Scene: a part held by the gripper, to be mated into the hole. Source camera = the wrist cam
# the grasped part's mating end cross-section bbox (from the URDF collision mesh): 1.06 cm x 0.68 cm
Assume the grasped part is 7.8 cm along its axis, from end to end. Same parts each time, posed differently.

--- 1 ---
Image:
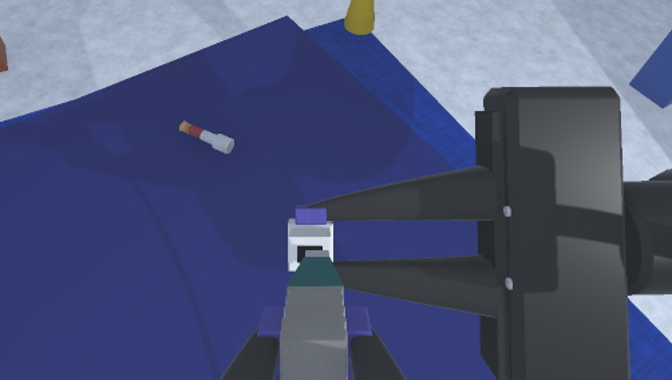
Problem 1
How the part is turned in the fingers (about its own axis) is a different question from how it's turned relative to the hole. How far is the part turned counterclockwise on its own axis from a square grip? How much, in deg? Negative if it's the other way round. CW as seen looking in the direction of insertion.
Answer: 0

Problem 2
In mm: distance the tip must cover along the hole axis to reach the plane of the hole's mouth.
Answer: 2 mm

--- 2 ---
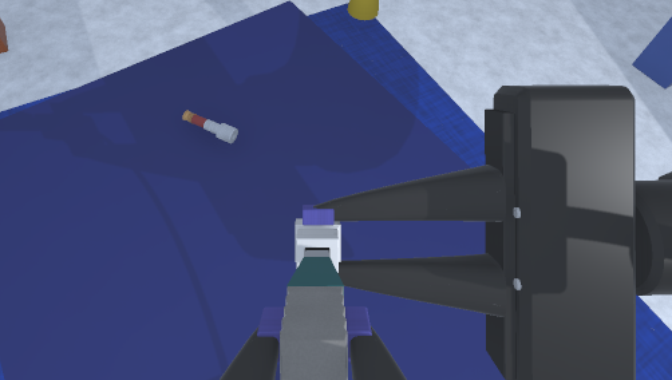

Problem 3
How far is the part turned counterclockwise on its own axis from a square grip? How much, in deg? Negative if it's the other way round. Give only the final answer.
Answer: 0

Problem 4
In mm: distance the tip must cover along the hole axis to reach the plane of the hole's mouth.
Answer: 1 mm

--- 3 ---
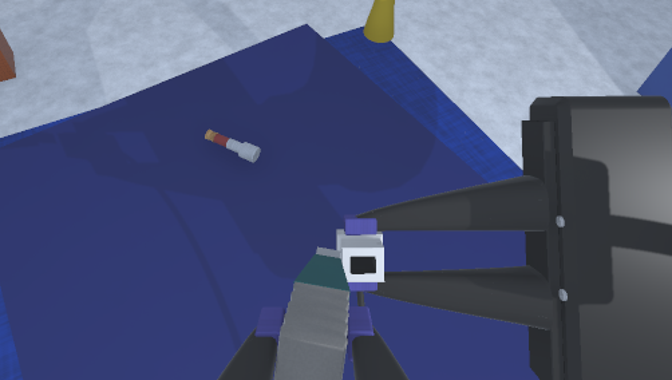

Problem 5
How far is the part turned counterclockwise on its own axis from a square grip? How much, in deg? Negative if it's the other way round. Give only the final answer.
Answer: -8

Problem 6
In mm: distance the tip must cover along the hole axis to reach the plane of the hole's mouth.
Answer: 1 mm

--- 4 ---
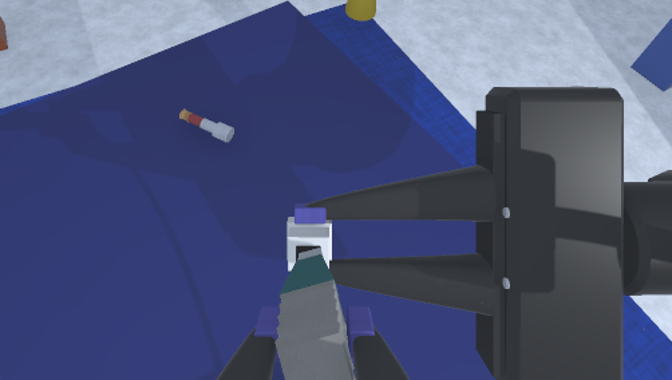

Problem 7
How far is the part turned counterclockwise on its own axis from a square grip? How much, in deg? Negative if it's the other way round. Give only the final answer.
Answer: 14

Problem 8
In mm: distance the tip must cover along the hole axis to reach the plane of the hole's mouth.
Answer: 3 mm

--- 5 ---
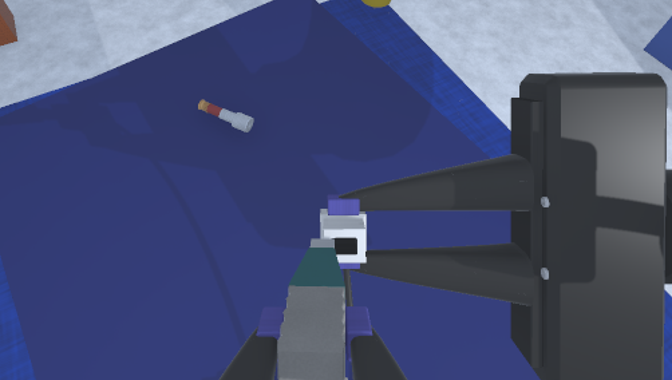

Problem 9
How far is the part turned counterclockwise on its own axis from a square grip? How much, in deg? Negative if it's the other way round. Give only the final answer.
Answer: 0

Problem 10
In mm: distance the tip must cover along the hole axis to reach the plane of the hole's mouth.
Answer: 1 mm

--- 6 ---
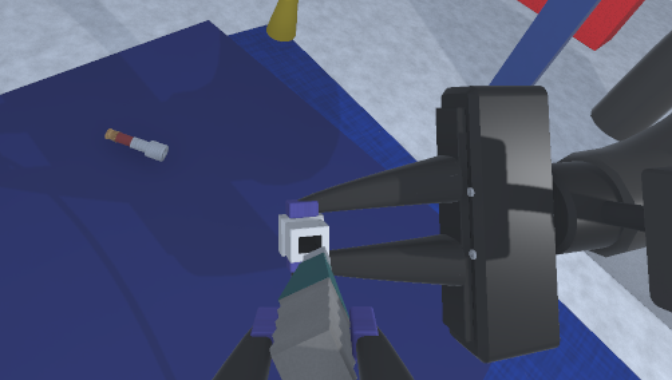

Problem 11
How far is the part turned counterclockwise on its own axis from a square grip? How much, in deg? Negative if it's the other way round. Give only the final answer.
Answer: 25

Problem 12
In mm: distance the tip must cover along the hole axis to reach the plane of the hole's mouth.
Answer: 12 mm

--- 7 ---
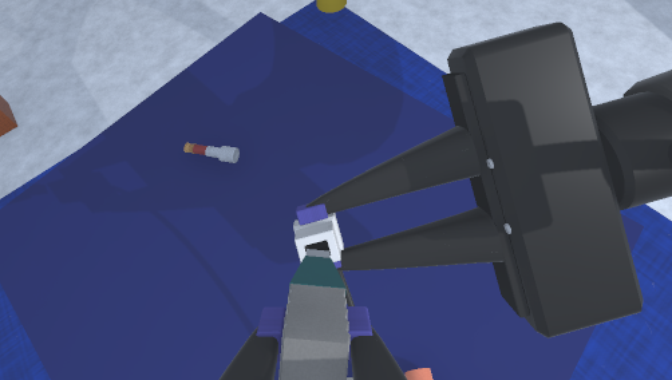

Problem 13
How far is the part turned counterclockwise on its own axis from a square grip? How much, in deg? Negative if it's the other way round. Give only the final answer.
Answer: -5

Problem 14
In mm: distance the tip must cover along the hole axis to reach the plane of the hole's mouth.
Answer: 15 mm

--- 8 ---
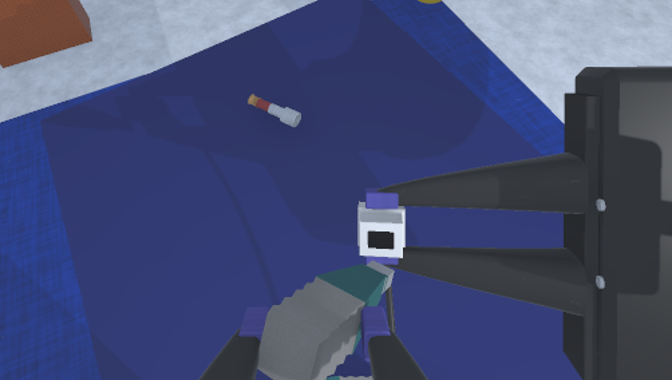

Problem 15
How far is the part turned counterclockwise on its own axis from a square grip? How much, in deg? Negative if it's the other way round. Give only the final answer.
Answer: -16

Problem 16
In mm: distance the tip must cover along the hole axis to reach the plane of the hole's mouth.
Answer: 4 mm
